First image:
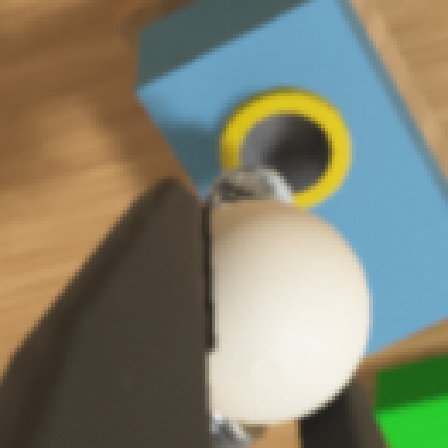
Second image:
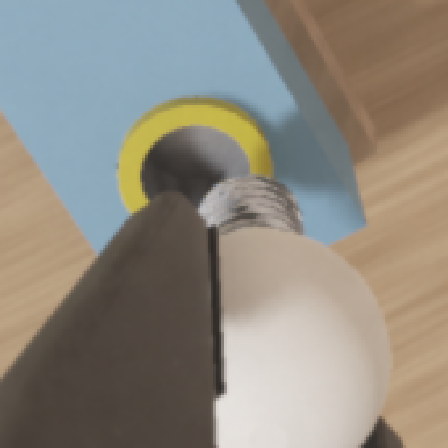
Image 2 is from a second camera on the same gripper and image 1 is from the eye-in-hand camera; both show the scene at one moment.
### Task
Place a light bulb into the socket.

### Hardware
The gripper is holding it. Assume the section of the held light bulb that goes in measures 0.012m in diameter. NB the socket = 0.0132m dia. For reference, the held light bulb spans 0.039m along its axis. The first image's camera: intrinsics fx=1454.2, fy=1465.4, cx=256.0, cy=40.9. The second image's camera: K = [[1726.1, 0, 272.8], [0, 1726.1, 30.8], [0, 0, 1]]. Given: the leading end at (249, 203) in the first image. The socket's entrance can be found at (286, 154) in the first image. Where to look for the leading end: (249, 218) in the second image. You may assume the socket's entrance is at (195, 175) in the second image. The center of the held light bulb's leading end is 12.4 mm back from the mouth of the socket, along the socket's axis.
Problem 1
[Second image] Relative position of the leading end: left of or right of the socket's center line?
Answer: Right

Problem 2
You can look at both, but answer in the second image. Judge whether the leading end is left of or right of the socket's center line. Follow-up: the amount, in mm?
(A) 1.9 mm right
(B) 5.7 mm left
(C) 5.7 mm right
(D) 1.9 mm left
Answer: C

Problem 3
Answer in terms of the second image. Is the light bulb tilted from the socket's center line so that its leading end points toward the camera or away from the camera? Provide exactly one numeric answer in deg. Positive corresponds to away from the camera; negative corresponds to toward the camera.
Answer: -2
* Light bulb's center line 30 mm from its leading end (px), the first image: (261, 324)
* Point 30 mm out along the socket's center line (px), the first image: (302, 268)
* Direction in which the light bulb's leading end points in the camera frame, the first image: [-0.05, -0.35, 0.94]
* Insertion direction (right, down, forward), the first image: [-0.05, -0.39, 0.92]
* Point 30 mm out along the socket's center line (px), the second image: (202, 308)
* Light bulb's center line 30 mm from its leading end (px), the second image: (262, 377)
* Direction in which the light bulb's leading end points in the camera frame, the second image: [-0.06, -0.41, 0.91]
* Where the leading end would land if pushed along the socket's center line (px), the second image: (243, 168)
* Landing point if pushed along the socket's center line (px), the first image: (245, 160)

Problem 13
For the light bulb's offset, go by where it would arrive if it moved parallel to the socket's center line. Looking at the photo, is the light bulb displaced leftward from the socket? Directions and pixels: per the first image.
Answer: Yes

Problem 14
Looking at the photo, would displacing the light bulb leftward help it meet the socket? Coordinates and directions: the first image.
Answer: No
